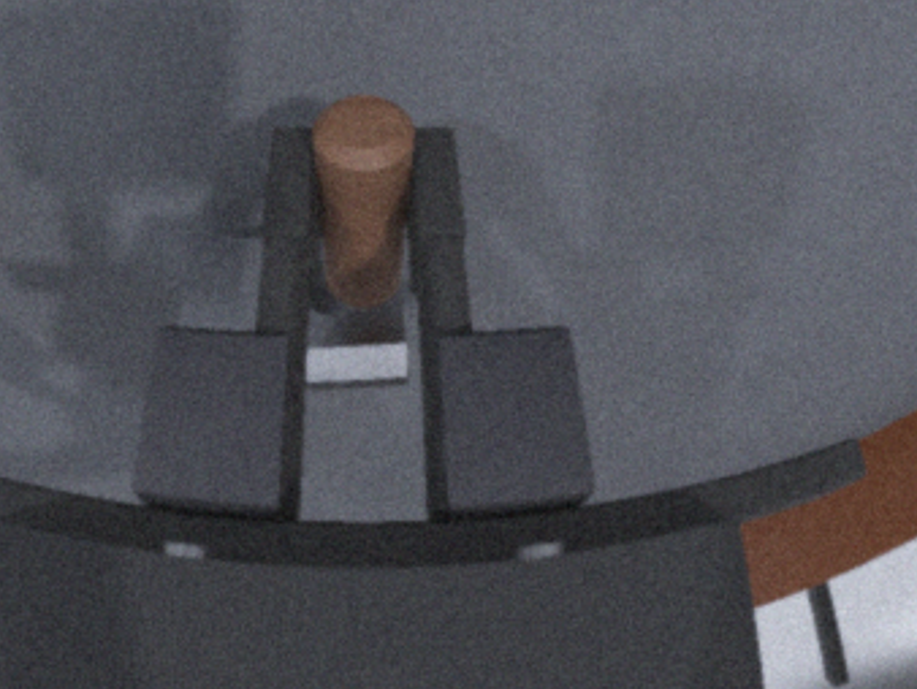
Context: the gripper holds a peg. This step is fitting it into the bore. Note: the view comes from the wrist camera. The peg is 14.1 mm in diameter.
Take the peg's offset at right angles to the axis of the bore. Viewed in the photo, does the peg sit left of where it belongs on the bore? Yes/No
No
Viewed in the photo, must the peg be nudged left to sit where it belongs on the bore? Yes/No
Yes
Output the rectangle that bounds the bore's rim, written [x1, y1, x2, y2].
[300, 256, 370, 315]
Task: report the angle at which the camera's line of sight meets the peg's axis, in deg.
29°
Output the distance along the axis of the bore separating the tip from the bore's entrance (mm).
11.4 mm
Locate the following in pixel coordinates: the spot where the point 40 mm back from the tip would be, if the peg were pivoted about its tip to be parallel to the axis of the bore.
[347, 136]
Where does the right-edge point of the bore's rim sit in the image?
[370, 280]
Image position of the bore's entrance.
[335, 285]
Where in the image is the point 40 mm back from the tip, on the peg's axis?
[363, 142]
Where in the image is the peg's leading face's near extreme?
[367, 302]
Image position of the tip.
[363, 279]
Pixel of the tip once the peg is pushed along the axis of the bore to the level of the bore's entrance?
[366, 307]
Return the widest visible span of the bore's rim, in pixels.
70 px
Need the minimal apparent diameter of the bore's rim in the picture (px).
59 px
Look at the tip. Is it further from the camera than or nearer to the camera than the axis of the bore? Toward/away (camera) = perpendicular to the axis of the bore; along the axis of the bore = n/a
Nearer
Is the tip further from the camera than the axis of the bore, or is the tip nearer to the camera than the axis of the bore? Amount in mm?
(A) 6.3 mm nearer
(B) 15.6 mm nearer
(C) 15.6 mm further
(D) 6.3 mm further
A
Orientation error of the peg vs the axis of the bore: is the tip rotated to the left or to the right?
Left
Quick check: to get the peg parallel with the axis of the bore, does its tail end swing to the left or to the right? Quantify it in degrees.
Left, 3°
